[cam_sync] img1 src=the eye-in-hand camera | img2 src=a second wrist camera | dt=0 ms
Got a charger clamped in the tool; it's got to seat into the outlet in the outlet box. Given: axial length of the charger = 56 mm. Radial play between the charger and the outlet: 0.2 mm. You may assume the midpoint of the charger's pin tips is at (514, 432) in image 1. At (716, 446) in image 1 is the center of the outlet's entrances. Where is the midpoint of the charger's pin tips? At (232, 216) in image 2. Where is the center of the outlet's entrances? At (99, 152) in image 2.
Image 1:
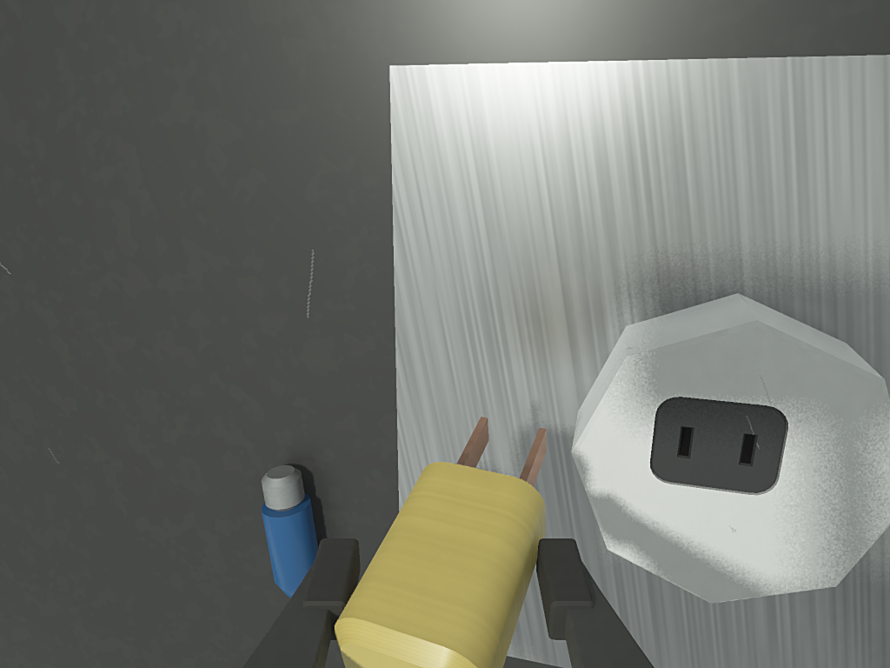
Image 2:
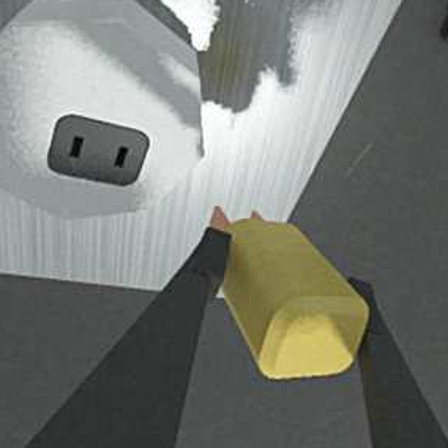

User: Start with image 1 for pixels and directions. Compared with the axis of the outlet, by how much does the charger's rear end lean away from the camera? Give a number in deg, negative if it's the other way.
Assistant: 15
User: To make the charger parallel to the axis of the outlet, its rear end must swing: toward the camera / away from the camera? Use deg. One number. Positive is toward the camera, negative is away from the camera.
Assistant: 15
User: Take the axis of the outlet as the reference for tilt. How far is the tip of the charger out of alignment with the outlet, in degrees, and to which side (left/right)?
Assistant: 8 degrees, right
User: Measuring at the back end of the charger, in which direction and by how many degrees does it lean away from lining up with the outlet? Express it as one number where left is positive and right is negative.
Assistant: +8°
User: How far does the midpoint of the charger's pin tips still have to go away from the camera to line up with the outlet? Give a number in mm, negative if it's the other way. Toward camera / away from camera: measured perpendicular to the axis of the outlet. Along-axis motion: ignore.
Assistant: 6.4
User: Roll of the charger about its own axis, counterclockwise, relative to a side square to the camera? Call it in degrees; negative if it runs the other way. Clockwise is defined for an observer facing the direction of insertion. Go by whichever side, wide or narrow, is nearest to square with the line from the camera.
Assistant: 19
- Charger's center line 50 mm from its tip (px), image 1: (420, 646)
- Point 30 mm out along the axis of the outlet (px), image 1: (739, 525)
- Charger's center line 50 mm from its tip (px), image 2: (307, 324)
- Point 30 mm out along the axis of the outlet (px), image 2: (81, 220)
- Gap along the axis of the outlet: 13.2 mm
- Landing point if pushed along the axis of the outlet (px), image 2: (228, 190)
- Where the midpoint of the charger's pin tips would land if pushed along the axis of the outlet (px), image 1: (523, 408)
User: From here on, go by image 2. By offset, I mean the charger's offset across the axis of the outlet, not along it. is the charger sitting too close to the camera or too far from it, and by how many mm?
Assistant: too far from the camera, 15.7 mm
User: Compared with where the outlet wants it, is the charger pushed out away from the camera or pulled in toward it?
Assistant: Pushed out
